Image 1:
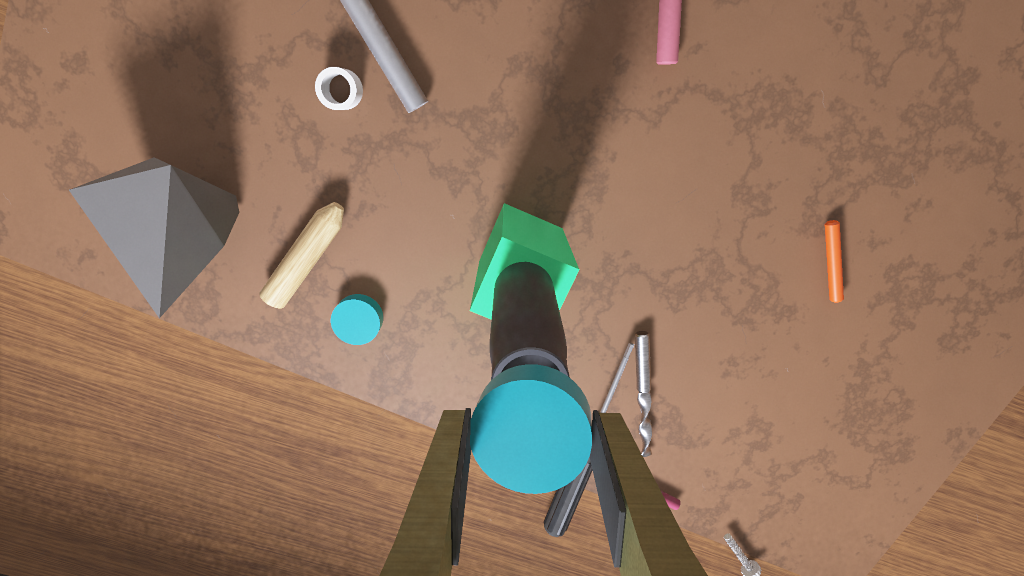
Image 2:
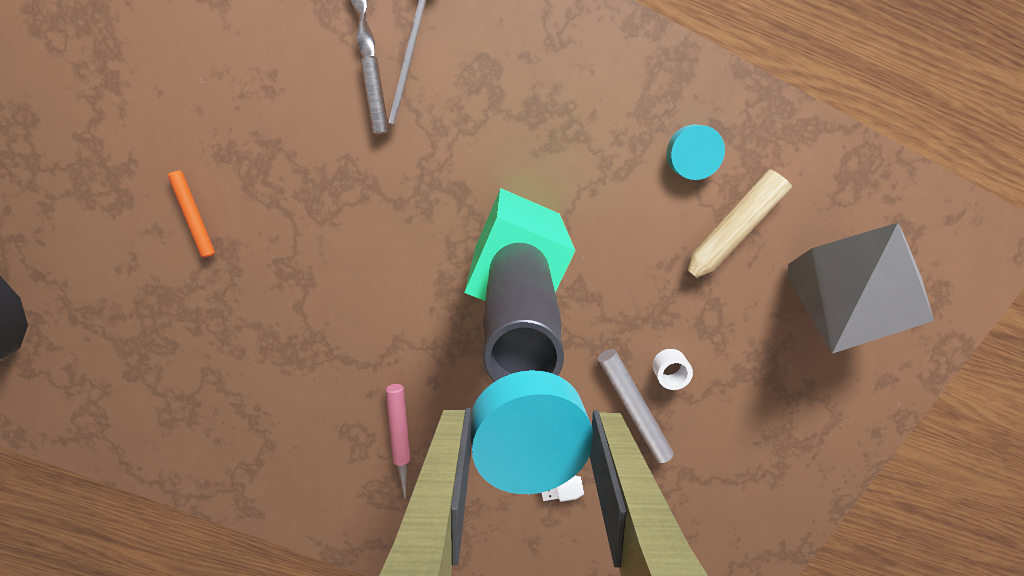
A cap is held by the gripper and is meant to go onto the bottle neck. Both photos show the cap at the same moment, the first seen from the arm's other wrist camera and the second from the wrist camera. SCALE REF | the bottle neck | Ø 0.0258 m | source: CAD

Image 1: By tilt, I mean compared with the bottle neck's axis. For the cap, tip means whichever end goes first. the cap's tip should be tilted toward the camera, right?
yes

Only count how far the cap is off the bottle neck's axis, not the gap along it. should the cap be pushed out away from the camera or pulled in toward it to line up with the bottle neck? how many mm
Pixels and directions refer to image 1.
pushed out away from the camera, 5 mm

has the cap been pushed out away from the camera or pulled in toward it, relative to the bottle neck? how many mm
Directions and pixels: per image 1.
pulled in toward the camera, 5 mm

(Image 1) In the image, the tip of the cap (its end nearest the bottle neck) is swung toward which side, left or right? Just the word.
right

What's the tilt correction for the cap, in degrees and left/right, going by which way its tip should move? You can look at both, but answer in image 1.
7° left
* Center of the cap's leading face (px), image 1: [533, 418]
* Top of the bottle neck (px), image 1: [530, 384]
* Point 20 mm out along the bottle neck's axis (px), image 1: [533, 417]
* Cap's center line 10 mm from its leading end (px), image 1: [530, 435]
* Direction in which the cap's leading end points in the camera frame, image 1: [0.12, -0.21, 0.97]
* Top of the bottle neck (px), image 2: [523, 358]
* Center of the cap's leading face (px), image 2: [526, 419]
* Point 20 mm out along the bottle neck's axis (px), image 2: [525, 388]
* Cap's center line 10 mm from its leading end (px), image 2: [533, 443]
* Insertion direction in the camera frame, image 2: [-0.01, -0.30, 0.95]
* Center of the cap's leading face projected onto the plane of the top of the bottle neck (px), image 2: [524, 371]
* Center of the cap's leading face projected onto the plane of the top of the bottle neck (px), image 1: [530, 371]
